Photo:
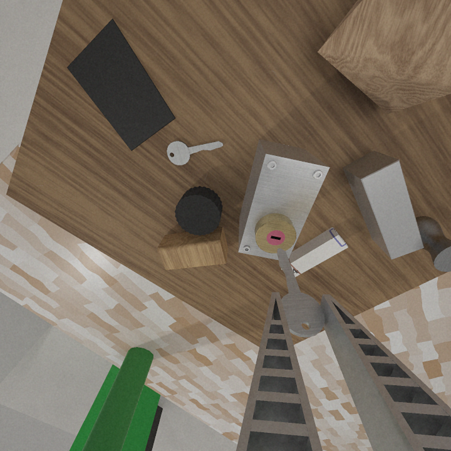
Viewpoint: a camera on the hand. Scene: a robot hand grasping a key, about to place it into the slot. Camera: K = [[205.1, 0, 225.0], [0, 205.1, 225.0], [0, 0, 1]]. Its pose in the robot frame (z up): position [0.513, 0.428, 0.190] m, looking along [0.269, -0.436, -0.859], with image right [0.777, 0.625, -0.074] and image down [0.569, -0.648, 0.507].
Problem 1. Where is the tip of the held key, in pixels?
[279, 249]
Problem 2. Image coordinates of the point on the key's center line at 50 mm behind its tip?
[307, 333]
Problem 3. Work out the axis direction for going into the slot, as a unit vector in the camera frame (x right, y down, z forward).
[0.07, -0.51, 0.86]
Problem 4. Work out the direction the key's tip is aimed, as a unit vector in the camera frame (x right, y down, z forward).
[-0.06, -0.67, 0.74]
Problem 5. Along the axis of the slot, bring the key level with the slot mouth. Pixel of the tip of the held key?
[275, 236]
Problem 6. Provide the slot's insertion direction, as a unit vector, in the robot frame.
[0.00, 0.00, -1.00]
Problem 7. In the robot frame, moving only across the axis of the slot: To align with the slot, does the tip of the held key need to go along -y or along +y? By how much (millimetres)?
-y, 0.7 mm
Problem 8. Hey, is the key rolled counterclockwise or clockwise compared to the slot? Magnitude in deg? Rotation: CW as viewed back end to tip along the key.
Can't tell exactly from this view: probably between 7.0° counterclockwise and 37.0° counterclockwise. I'd look again from closer, or from another side.
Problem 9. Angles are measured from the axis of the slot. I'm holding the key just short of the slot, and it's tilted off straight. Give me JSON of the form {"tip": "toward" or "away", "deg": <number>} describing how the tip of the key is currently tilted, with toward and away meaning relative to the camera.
{"tip": "toward", "deg": 13.2}
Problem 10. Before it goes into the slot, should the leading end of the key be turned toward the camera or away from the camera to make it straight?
away
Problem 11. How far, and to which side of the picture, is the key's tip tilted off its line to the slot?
3.8° to the left
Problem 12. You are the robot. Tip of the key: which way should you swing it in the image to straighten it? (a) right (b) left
a
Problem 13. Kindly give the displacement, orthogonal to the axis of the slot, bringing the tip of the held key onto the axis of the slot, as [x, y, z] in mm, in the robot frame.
[0.6, -0.7, 0.0]
